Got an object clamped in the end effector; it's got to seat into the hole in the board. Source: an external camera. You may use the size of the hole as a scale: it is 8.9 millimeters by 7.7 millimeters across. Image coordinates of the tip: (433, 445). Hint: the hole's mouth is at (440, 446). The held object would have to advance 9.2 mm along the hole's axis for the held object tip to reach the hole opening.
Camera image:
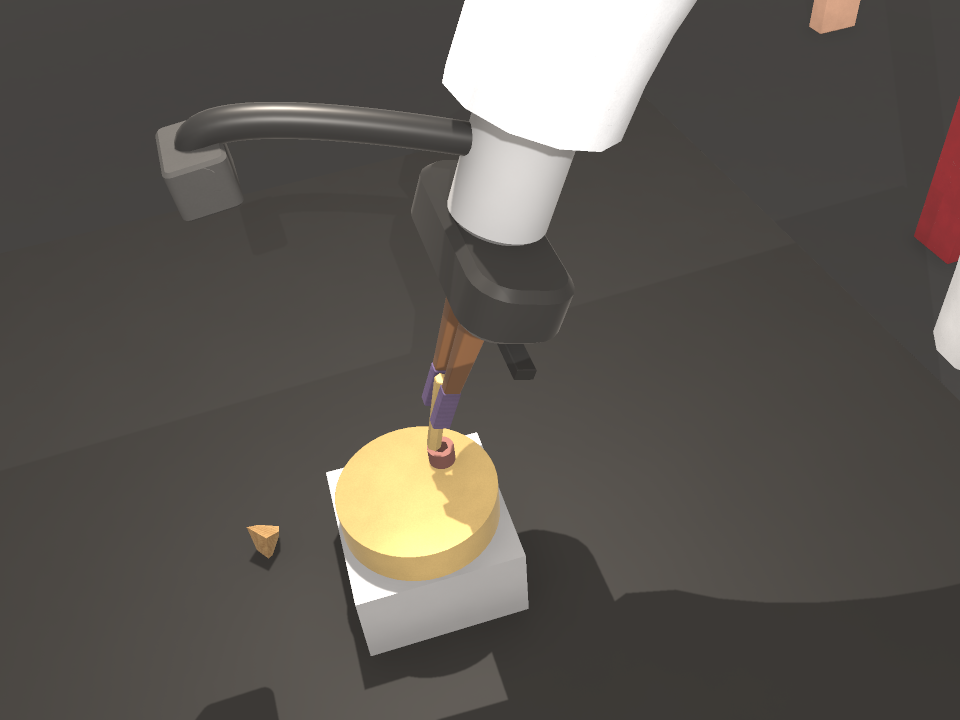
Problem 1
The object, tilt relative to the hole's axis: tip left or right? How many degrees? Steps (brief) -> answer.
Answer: Tip at (433, 445)
50 mm back along its center line: (441, 387)
If it were straight, that would be at (423, 382)
The difference has a component of 16.3 px right
At about 1.97 px/mm, that's 16.3 / 1.97 = 8.3 mm
Its back end leans asin(8.3 / 50) = 10° that way, so its tip points left
=> left, 10 degrees
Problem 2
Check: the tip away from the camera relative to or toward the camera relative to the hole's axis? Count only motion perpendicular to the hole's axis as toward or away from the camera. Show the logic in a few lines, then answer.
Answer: Tip at (433, 445), hole at (440, 446)
Gap along the axis ≈ 9.2 mm
Pushed straight in, it lands at (435, 456)
Its miss has a component of 9.1 px toward the camera
Scale that way ≈ 1.37 px/mm
Offset = 9.1 / 1.37 = 6.6 mm
=> toward
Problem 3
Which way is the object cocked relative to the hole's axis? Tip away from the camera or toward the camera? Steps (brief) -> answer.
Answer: Tip at (433, 445)
50 mm back along its center line: (441, 387)
If it were straight, that would be at (423, 382)
The difference has a component of 6.4 px toward the camera
At about 1.39 px/mm, that's 6.4 / 1.39 = 4.6 mm
Its back end leans asin(4.6 / 50) = 5° that way, so its tip points away from the camera
=> away
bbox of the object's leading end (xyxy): [427, 441, 439, 450]
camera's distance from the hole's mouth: 51.2 cm
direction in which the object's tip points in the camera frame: [-0.11, 0.67, 0.74]
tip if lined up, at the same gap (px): (438, 435)
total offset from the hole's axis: 7.6 mm
